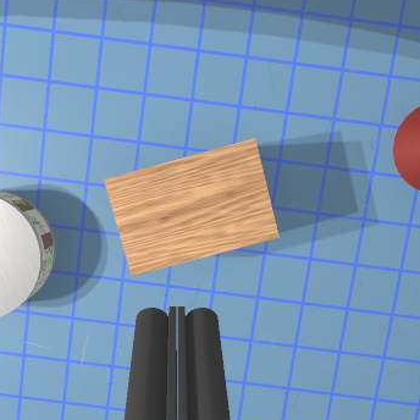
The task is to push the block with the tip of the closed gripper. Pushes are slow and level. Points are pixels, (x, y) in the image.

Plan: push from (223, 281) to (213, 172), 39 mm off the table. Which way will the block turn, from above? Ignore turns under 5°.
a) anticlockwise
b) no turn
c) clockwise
a
